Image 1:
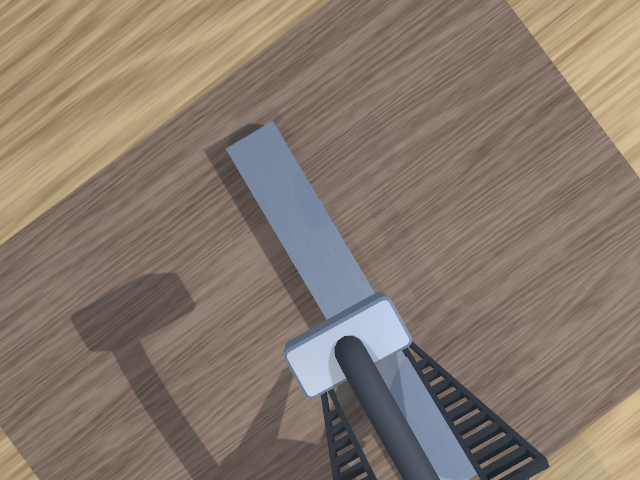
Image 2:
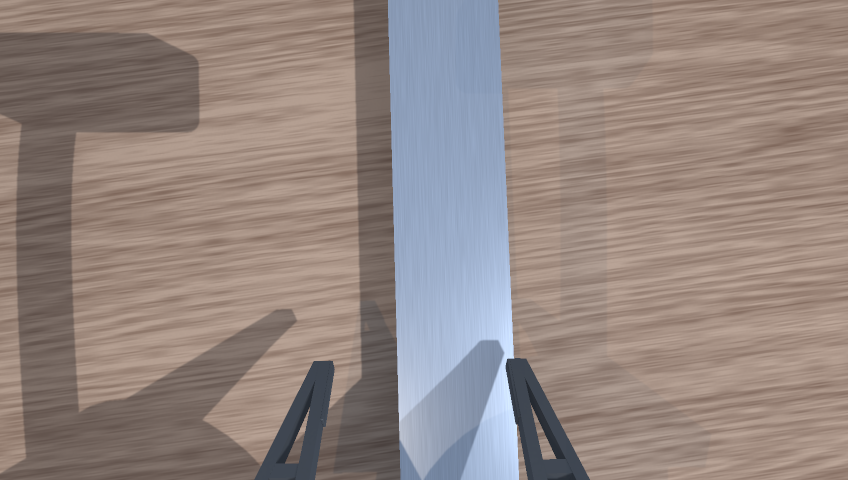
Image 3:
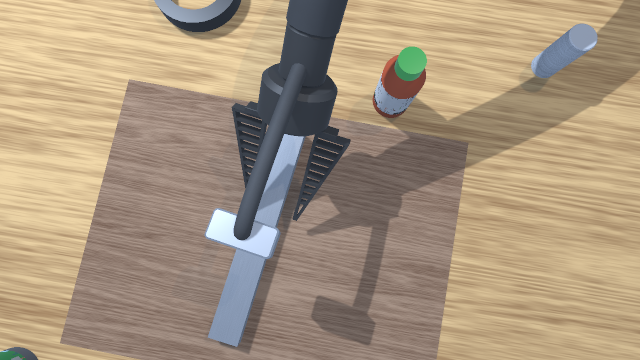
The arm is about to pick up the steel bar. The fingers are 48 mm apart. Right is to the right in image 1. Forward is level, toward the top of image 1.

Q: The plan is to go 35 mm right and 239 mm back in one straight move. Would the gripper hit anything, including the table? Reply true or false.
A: true
